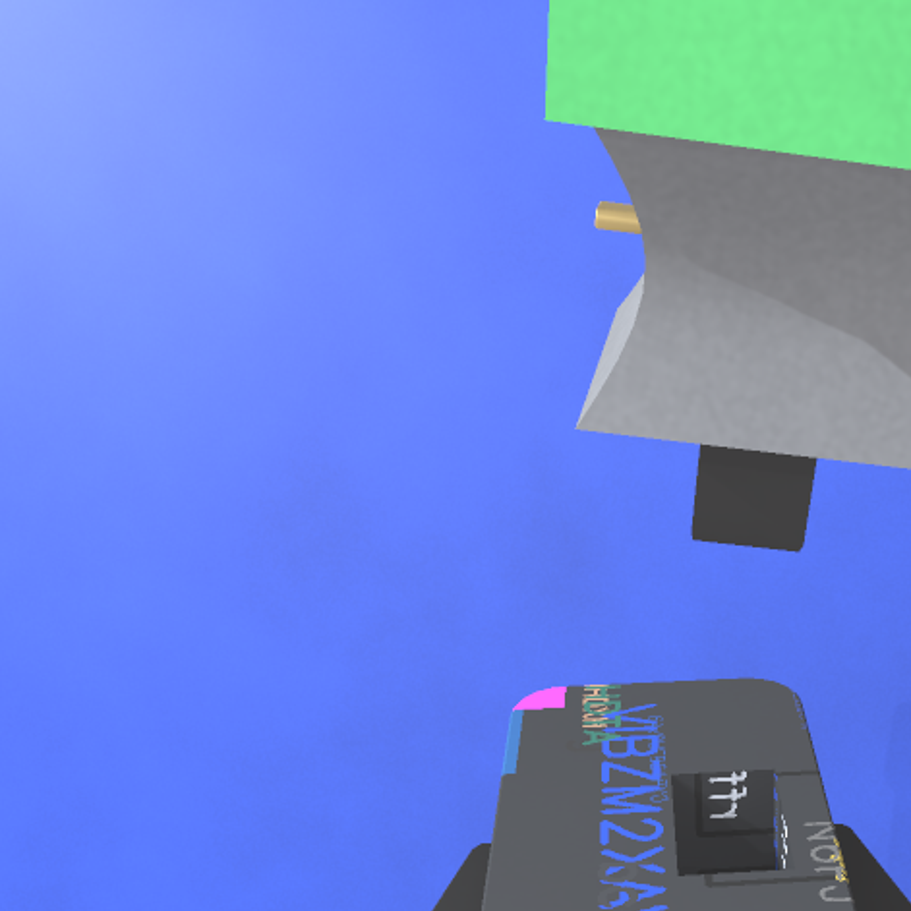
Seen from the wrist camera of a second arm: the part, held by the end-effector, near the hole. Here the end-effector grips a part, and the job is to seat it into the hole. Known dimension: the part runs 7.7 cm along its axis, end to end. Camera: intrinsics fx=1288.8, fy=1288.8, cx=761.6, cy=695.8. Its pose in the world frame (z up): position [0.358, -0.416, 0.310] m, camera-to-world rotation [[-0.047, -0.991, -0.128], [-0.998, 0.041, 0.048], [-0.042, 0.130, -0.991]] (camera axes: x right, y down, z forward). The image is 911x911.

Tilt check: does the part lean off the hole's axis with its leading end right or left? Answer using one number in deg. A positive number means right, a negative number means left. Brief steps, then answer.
Leading end at (746, 510)
30 mm back along its center line: (799, 104)
If it were straight, that would be at (744, 98)
The difference has a component of 54.3 px right
At about 14.56 px/mm, that's 54.3 / 14.56 = 3.7 mm
Its tail end leans asin(3.7 / 30) = 7° that way, so its leading end points left
Final answer: -7

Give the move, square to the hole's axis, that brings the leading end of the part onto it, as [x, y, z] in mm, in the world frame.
[-1.1, 1.6, 3.1]

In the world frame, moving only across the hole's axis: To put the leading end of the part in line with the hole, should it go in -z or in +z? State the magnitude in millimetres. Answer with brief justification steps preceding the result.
Move right ≈ -1.7 mm, along [-0.04, -1.00, -0.06]
Move away from the camera ≈ -3.2 mm, along [0.36, 0.04, -0.93]
z: -1.7 × -0.06 + -3.2 × -0.93 = 3.1 mm
Final answer: 3.1 mm +z

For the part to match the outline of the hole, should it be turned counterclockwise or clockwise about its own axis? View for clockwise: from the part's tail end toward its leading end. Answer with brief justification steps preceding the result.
Across its leading end, its midline runs from (696, 504) to (796, 516)
Matched to the hole, that would run from (696, 506) to (796, 514)
So it's rolled about 5° clockwise
Final answer: Counterclockwise

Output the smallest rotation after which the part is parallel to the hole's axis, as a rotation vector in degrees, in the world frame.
[-2, 2, 7]

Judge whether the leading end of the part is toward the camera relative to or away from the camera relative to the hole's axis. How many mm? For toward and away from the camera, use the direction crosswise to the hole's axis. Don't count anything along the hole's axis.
3.2 mm away

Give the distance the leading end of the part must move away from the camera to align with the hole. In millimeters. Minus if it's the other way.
-3.2

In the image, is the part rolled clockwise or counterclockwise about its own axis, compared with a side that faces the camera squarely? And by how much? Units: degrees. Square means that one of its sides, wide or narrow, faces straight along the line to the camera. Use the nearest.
3° counterclockwise

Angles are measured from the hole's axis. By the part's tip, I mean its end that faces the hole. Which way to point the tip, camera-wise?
Toward the camera.

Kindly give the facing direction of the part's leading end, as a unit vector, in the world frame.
[-0.90, 0.18, -0.39]

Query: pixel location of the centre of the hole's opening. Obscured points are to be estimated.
(729, 819)

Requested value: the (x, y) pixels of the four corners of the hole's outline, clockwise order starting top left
(670, 774), (774, 769), (795, 869), (677, 876)

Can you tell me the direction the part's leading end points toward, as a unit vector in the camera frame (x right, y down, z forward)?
[-0.13, 0.85, 0.51]

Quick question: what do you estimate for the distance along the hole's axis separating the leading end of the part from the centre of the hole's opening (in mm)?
27.5

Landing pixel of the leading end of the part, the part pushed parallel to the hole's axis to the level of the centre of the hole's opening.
(748, 798)
